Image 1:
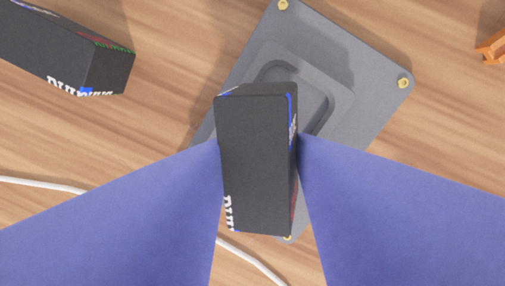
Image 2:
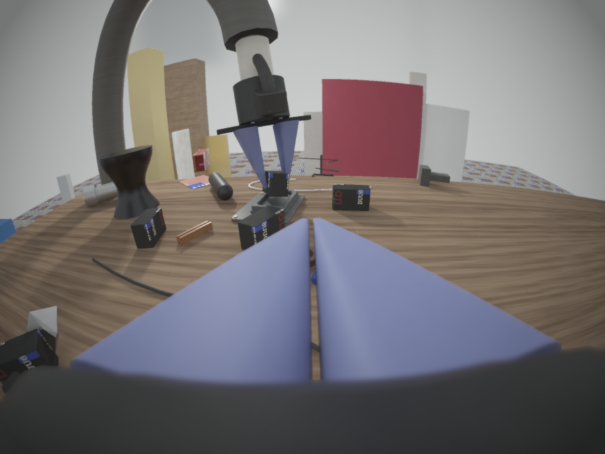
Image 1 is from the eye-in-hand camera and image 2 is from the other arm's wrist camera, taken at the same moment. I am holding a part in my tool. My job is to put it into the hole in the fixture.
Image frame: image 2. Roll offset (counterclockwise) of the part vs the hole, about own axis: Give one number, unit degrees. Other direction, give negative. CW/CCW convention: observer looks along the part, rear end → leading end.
34.1
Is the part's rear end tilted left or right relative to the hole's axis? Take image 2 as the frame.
right
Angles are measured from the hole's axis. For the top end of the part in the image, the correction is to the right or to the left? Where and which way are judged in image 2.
left
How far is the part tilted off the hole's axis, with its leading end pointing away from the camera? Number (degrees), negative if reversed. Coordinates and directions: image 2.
-9.8
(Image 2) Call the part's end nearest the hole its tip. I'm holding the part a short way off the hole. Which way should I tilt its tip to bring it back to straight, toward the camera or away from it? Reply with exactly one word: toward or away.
away
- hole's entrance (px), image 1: (267, 136)
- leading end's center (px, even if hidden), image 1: (270, 141)
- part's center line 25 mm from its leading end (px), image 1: (255, 168)
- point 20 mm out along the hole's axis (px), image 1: (264, 147)
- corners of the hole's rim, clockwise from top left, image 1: (272, 59), (335, 99), (262, 204), (206, 169)
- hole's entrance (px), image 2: (276, 197)
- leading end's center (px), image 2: (274, 193)
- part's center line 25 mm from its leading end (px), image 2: (275, 174)
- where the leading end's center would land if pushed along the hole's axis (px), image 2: (274, 197)
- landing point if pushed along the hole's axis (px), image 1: (271, 138)
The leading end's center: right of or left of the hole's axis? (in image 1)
right
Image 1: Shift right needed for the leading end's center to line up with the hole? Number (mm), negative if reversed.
-1.6
